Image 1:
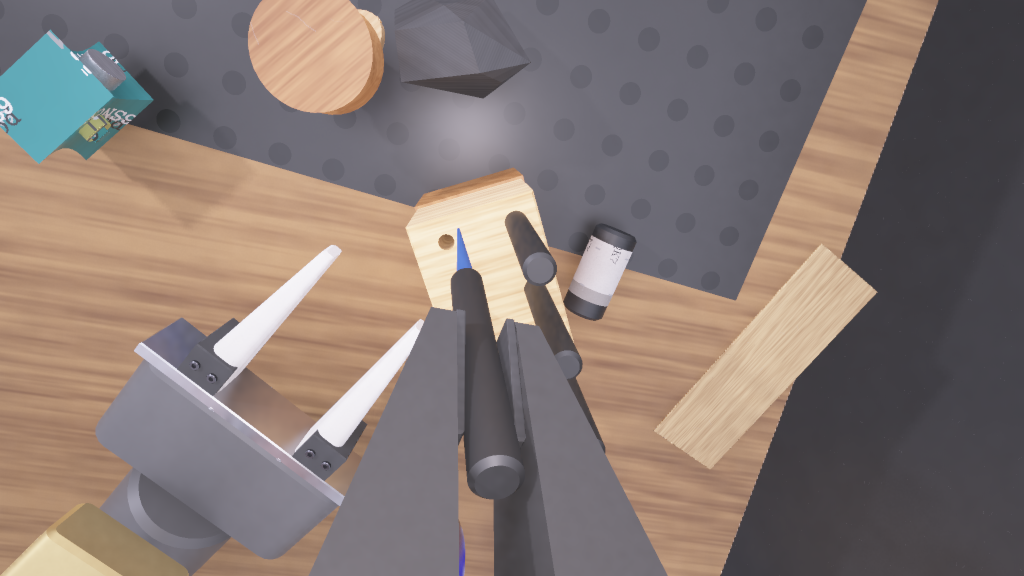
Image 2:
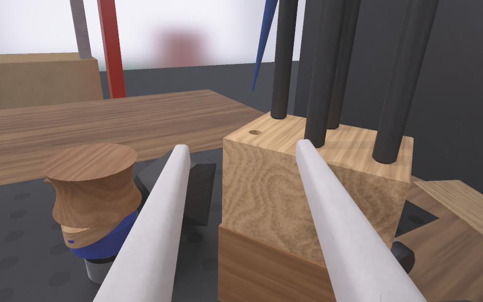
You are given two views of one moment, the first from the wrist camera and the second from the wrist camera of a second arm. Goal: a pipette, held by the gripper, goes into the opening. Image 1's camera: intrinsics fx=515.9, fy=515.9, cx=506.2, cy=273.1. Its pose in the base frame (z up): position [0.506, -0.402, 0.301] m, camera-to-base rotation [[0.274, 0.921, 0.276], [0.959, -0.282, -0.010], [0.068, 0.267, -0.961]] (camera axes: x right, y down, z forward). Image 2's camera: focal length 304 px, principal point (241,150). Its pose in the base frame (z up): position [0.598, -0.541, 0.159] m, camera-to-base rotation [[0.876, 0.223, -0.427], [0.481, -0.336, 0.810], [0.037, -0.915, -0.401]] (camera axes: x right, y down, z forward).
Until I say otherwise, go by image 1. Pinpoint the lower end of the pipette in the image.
(458,229)

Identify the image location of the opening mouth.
(446,242)

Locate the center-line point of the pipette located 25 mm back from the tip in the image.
(462,257)

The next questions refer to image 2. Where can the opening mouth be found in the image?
(255,132)

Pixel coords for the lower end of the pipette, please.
(252,91)

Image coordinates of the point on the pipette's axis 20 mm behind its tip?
(261,46)

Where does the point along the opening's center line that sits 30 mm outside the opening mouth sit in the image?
(259,64)

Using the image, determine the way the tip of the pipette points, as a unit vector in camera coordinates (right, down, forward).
[-0.19, 0.87, 0.45]

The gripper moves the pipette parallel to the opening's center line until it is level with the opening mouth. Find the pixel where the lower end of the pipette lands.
(250,125)

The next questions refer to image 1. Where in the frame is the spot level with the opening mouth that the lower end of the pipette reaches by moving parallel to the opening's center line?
(459,221)

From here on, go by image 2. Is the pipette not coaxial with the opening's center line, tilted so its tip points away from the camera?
yes

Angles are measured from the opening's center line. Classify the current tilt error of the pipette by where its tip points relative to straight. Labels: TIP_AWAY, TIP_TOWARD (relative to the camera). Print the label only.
TIP_AWAY

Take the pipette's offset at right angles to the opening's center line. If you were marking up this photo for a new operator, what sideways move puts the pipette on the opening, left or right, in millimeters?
Right, 2.5 mm

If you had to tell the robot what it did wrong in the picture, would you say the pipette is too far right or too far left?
I'd say it's too far left.

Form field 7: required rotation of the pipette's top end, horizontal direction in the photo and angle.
Left, 9°

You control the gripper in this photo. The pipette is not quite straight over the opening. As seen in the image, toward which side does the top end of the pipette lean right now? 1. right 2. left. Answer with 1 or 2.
1

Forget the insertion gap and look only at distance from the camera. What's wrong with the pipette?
Too far from the camera.

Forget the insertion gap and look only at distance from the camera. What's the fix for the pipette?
Move it toward the camera.
